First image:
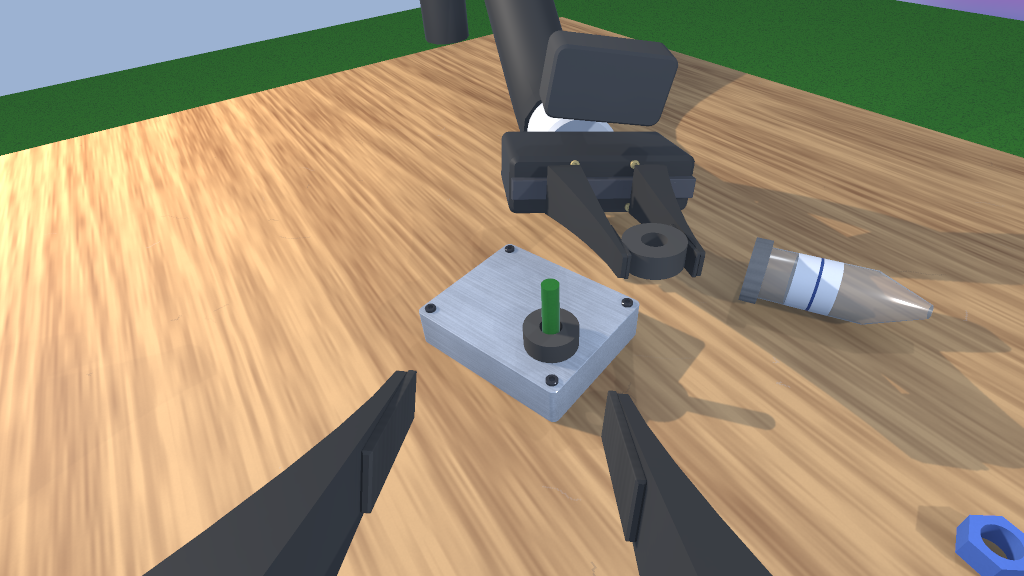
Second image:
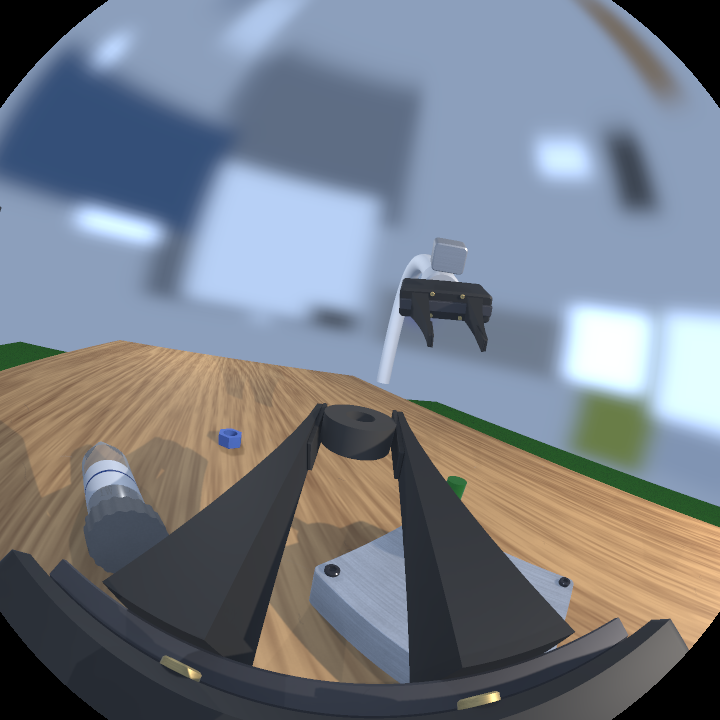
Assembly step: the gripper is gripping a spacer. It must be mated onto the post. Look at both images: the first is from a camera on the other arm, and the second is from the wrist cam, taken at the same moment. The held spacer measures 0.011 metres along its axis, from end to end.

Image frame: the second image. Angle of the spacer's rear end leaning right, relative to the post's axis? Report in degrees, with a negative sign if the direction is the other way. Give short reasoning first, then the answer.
Bottom at x=354, y=443
10 mm back along its center line: x=360, y=419
If it were straight, that would be at x=359, y=419
The difference has a component of 0.5 px right
At about 2.65 px/mm, that's 0.5 / 2.65 = 0.2 mm
Its rear end leans asin(0.2 / 10) = 1° that way, so its bottom points left
Final answer: 1

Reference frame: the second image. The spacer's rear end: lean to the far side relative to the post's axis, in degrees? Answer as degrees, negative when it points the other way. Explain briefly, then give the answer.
Bottom at x=354, y=443
10 mm back along its center line: x=360, y=419
If it were straight, that would be at x=359, y=419
The difference has a component of 0.5 px to the near side
At about 0.92 px/mm, that's 0.5 / 0.92 = 0.5 mm
Its rear end leans asin(0.5 / 10) = 3° that way, so its bottom points to the far side
Final answer: -3
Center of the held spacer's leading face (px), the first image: x=651, y=261
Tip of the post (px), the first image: x=550, y=284
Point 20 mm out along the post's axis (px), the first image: x=549, y=247
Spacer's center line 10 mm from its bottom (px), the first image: x=654, y=242
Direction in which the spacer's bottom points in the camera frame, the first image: [0.07, 0.79, 0.61]
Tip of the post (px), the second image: x=457, y=480
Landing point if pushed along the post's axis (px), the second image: x=350, y=463
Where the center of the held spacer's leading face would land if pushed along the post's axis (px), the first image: x=649, y=277
